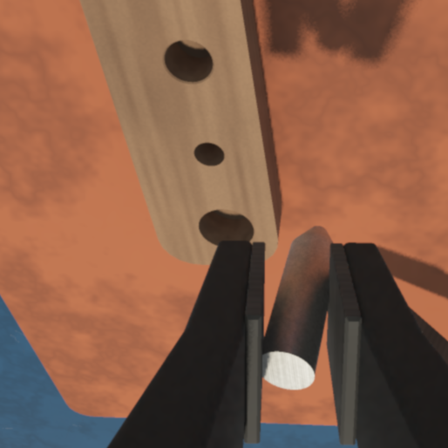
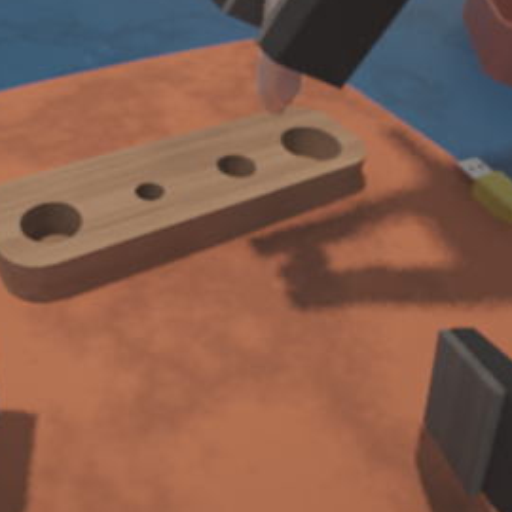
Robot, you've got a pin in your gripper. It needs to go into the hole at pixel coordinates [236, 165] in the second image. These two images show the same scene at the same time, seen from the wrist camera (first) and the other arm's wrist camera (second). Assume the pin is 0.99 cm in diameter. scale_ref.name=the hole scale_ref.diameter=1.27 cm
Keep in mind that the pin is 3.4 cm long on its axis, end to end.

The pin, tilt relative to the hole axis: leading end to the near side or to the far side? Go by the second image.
Near side

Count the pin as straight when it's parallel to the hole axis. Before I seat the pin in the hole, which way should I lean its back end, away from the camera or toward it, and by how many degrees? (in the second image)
Toward the camera, by 8.2 degrees.

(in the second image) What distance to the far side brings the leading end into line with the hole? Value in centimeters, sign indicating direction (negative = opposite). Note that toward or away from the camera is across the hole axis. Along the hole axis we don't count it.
3.74

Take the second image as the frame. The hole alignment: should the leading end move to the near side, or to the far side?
Far side
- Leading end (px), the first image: (318, 231)
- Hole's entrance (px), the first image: (188, 62)
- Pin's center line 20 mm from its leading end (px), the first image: (300, 306)
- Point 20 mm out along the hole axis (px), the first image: (170, 108)
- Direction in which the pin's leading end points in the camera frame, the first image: [0.22, -0.54, 0.81]
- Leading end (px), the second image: (275, 112)
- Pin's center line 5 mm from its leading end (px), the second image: (277, 91)
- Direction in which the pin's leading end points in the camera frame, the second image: [-0.07, 0.86, 0.50]
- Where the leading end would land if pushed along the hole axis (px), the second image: (252, 247)
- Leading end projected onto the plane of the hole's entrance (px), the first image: (325, 114)

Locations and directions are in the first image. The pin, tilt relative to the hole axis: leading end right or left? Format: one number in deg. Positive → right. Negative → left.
8.0

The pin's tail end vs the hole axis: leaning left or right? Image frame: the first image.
Left

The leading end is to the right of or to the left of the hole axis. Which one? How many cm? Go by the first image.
3.76 cm right
